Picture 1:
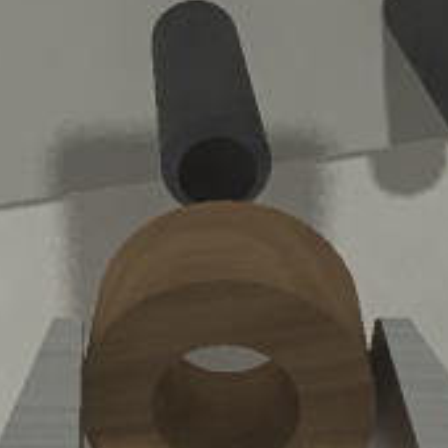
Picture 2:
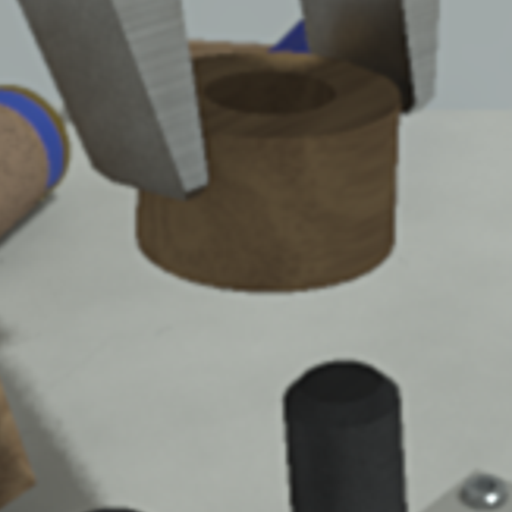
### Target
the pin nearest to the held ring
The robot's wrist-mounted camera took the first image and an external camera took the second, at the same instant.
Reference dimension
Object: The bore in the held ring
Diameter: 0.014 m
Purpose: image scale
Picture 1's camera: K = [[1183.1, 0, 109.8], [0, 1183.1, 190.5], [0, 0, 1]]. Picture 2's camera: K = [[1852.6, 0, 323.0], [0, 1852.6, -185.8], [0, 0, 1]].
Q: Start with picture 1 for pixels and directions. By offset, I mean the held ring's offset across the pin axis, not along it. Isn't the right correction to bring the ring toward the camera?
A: Yes
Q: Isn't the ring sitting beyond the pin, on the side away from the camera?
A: Yes
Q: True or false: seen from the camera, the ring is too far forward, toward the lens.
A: False
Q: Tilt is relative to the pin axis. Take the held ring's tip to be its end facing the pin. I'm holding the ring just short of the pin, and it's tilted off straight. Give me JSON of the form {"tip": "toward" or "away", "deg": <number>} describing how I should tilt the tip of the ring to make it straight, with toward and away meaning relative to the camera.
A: {"tip": "toward", "deg": 2.9}
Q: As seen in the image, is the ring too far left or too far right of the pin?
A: Too far left
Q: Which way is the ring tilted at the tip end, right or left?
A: Right
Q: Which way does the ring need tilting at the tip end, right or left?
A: Left
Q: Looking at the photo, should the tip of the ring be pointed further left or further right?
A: It should be pointed further left.
